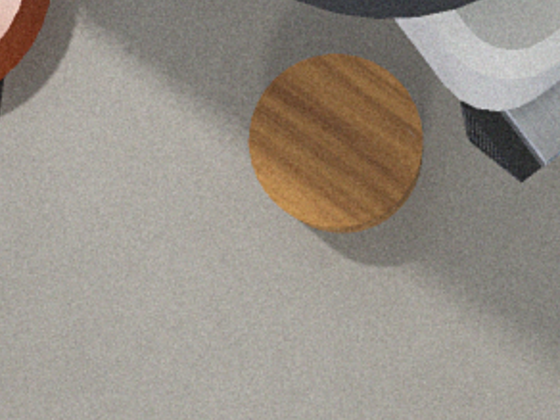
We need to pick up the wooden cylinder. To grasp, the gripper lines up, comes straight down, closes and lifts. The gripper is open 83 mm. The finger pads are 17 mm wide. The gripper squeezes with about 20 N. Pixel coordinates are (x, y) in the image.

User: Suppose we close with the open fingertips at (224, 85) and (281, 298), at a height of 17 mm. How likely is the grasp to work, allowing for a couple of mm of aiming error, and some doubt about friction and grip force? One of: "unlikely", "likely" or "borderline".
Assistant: unlikely
